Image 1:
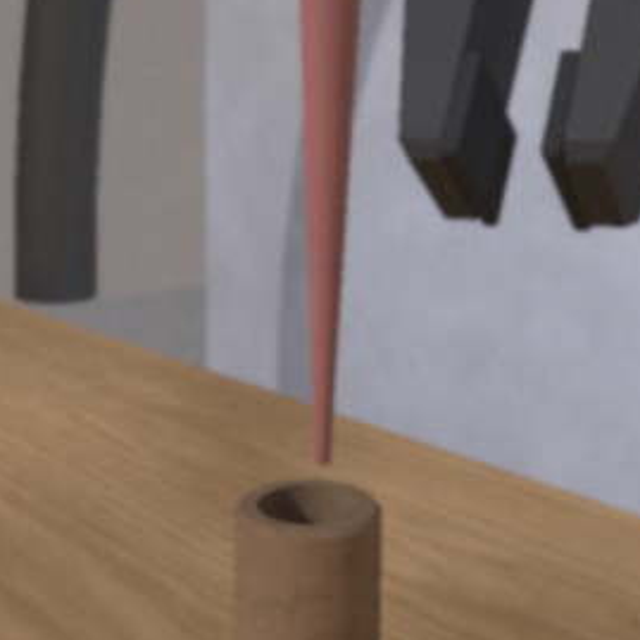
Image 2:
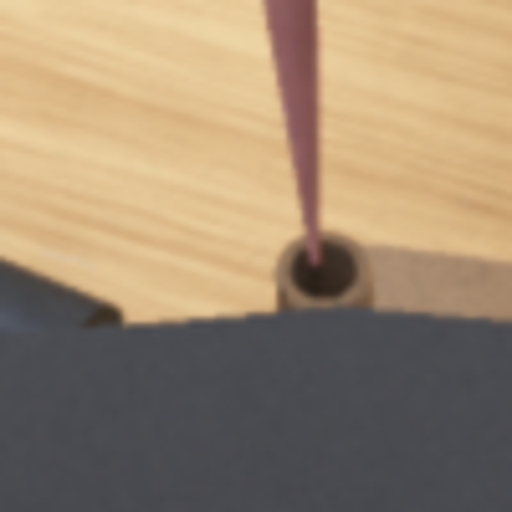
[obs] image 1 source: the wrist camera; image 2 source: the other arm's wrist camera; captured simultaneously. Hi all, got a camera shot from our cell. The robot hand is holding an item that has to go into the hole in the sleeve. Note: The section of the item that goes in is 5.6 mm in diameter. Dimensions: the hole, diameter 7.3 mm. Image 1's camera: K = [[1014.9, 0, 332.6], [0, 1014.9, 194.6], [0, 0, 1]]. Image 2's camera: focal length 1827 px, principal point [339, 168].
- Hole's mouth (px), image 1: [308, 503]
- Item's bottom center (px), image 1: [322, 462]
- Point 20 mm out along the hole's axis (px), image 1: [310, 224]
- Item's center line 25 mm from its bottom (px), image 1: [328, 108]
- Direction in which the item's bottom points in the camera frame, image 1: [-0.02, 0.99, 0.13]
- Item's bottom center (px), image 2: [315, 259]
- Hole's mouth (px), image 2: [323, 270]
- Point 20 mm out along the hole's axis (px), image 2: [320, 165]
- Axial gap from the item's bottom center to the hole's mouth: 3.0 mm
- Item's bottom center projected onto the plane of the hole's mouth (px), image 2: [315, 274]
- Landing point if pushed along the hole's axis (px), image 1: [321, 503]

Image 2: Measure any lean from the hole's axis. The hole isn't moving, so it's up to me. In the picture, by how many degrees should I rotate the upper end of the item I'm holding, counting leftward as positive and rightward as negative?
-1.8°

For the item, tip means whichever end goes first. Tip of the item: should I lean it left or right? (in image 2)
Left.

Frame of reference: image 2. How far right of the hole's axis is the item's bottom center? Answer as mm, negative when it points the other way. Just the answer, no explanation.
-0.9

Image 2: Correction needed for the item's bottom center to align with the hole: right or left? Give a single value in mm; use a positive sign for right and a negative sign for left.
+0.9

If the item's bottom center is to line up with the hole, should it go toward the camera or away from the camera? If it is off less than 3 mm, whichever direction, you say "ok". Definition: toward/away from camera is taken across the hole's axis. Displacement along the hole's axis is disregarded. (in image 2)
ok

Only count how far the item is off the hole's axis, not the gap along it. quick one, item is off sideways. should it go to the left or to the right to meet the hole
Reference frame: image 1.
to the left

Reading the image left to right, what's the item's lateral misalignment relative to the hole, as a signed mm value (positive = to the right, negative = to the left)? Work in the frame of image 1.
+1.0 mm

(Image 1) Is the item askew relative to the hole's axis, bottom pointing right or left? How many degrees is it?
Left, 0.5°
